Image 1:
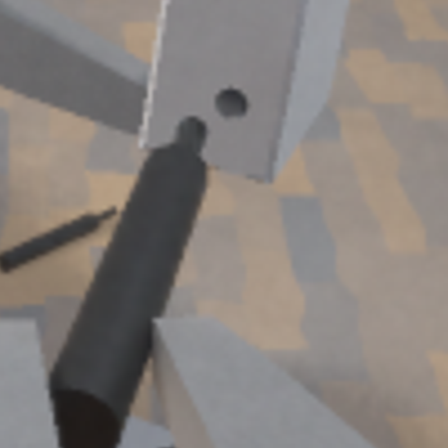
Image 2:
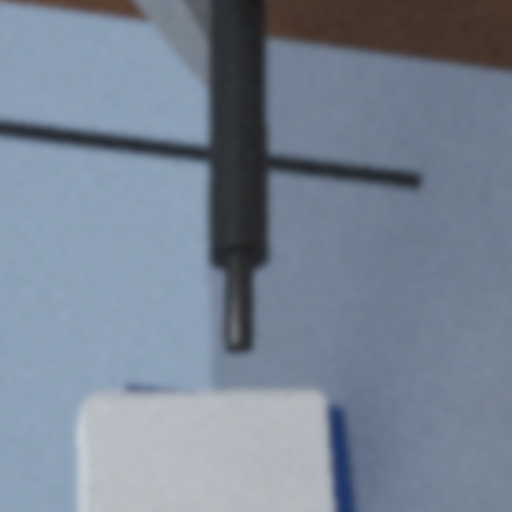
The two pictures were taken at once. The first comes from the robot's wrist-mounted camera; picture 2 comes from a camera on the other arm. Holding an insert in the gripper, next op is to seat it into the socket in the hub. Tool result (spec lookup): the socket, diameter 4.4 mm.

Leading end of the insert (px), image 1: (193, 129)
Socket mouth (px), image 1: (231, 104)
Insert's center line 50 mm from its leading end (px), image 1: (106, 351)
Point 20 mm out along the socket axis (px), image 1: (186, 157)
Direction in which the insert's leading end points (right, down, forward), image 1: [0.31, -0.40, 0.86]
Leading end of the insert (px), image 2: (239, 348)
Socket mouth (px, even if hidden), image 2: (223, 408)
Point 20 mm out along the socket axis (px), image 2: (215, 258)
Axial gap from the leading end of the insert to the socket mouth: 7 mm
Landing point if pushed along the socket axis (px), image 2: (242, 404)
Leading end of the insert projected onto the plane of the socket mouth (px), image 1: (208, 112)

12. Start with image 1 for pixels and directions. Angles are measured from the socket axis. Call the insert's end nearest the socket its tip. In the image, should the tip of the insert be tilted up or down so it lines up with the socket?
down

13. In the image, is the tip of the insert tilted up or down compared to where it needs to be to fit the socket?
up

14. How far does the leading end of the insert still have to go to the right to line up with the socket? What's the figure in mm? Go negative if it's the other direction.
3

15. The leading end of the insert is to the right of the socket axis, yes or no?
No

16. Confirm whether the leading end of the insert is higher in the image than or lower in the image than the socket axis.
Lower

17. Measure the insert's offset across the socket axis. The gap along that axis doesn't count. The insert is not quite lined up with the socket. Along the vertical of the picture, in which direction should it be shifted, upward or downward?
Upward

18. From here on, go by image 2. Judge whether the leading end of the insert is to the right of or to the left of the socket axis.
Right

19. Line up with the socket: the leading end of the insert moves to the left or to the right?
Left

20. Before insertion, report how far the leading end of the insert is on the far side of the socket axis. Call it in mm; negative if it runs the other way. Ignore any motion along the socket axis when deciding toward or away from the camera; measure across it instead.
-2

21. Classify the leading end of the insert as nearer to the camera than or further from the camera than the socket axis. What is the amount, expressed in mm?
Nearer, 2 mm
